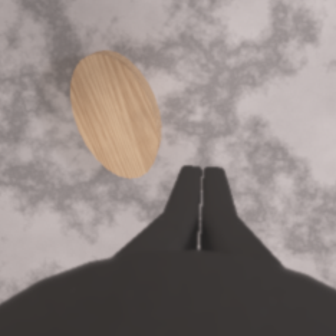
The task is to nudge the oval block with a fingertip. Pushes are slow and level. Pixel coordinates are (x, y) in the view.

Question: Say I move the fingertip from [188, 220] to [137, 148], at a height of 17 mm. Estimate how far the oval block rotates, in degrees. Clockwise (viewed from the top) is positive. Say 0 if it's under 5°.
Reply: 0
